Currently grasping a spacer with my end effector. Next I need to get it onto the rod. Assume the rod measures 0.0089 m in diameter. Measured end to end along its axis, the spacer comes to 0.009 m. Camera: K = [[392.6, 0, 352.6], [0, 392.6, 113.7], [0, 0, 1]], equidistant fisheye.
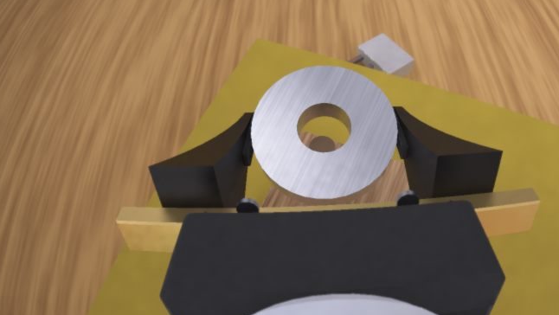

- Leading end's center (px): [324, 139]
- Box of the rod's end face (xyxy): [308, 135, 335, 158]
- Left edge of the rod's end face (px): [308, 148]
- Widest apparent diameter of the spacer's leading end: 136 px
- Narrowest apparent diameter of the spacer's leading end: 125 px
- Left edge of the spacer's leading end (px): [256, 143]
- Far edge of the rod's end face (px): [321, 135]
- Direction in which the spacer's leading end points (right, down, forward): [-0.05, 0.45, 0.89]
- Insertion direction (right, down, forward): [-0.03, 0.59, 0.81]
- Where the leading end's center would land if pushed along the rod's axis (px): [324, 145]
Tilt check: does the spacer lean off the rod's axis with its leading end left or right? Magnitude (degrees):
0°
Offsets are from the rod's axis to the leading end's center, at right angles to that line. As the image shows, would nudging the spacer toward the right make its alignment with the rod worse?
Yes
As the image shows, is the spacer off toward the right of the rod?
Yes
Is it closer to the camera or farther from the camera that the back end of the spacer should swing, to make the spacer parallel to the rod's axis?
Farther
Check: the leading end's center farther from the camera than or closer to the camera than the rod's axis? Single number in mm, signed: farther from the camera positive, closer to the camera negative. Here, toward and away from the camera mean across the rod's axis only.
1
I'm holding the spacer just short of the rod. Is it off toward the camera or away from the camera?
It's off away from the camera.
